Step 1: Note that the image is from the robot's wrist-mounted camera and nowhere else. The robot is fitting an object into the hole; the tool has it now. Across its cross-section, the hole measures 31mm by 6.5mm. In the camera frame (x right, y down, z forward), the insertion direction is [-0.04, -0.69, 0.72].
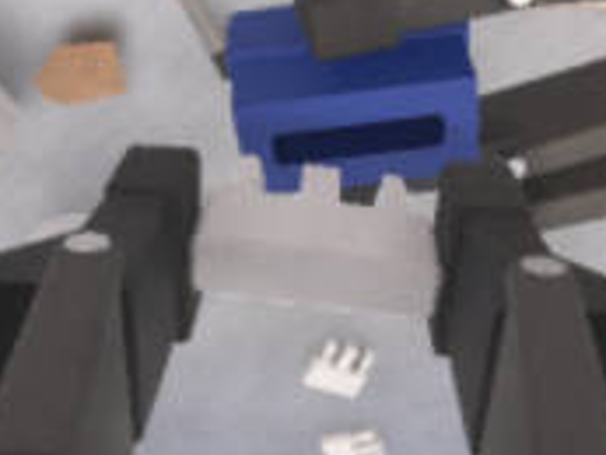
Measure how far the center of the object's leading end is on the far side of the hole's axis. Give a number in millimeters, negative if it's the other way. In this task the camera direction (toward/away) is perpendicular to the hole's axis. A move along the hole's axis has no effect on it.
0.0
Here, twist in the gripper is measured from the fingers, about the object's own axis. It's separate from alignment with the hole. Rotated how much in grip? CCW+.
-5.1°
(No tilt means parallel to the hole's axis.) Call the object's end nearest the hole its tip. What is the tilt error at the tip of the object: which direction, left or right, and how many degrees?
Right, 2.0°
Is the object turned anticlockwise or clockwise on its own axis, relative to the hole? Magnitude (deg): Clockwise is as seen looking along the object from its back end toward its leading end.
Clockwise, 14.9 degrees
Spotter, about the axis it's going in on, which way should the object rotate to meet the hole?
Counterclockwise
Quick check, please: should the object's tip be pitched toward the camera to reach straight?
Yes
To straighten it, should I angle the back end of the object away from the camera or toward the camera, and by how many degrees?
Away from the camera, 10.3 degrees
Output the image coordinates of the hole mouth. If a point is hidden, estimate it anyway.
[358, 140]
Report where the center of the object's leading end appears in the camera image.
[319, 182]
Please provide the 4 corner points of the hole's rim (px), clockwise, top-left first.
[270, 135], [444, 112], [444, 146], [275, 167]
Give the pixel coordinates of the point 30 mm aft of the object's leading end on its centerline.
[316, 261]
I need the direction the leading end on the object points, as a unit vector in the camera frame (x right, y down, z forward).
[0.01, -0.55, 0.83]
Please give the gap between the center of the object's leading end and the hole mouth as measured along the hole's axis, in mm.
12.4 mm
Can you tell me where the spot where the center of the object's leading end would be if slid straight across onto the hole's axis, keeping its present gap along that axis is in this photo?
[363, 177]
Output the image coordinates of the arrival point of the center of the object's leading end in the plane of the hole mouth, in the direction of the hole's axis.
[317, 145]
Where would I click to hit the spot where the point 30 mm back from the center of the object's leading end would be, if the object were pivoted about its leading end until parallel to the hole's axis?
[327, 292]
